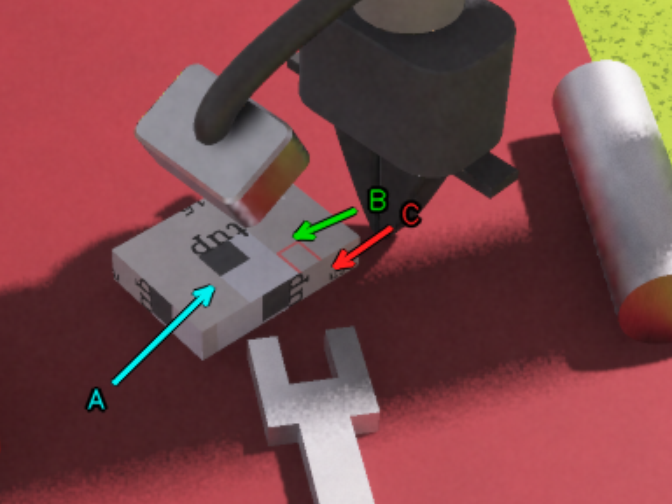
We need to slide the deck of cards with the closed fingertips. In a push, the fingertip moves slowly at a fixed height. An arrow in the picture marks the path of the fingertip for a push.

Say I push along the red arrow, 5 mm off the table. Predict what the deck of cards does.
It slides, and turns clockwise by about 10° (seen from above).
